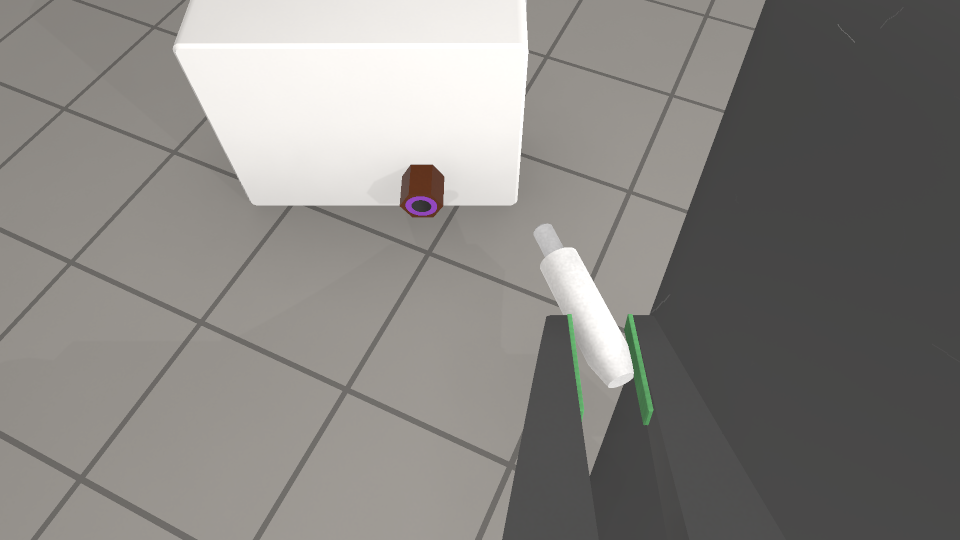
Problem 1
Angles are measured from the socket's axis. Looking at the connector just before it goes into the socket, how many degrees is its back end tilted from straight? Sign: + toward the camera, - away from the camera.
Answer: +2°
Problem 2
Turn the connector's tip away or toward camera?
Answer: toward
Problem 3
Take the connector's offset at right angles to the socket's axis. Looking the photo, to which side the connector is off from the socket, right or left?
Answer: Right
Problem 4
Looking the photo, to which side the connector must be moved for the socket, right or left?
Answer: Left
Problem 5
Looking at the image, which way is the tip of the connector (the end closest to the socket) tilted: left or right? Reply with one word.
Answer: left
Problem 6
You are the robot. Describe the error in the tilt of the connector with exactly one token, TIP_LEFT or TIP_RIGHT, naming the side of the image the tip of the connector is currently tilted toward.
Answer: TIP_LEFT
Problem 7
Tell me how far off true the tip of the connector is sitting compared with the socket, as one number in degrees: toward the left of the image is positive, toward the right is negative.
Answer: 20°
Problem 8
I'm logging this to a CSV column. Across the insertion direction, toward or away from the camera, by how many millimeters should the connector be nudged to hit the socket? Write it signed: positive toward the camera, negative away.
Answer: -9.3
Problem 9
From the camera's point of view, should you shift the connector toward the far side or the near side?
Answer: The far side
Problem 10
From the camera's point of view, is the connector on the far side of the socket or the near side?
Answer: The near side
